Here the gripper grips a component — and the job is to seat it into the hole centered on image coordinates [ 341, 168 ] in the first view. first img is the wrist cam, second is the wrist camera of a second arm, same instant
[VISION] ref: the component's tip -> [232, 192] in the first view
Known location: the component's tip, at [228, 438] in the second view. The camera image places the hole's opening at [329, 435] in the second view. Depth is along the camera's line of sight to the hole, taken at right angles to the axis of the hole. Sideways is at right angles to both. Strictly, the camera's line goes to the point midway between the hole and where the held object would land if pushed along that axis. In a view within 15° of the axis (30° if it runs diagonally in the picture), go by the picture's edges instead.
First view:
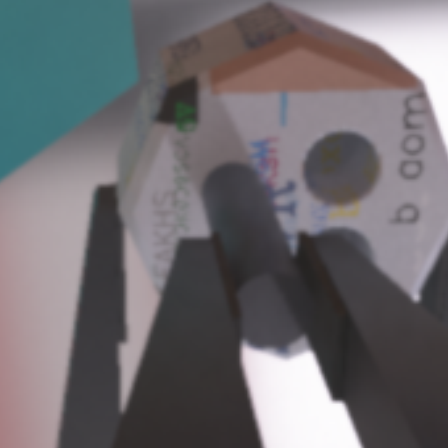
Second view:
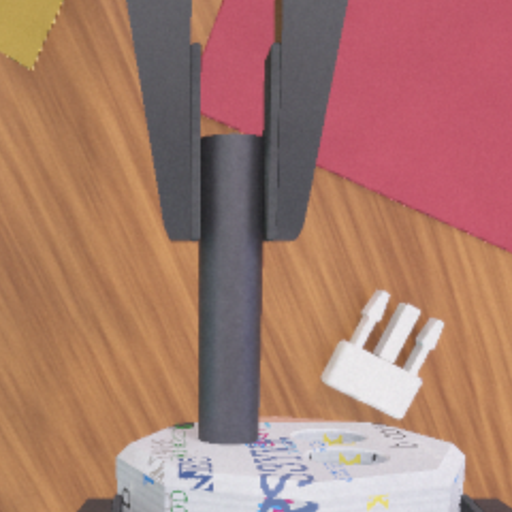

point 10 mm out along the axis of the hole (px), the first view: [356, 190]
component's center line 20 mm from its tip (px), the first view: [249, 243]
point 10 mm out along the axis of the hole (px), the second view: [332, 367]
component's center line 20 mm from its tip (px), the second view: [230, 295]
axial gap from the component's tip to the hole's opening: 0 mm
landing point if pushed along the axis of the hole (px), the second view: [228, 439]
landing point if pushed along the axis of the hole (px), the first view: [232, 192]
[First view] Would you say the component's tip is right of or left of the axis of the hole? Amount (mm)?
15 mm left
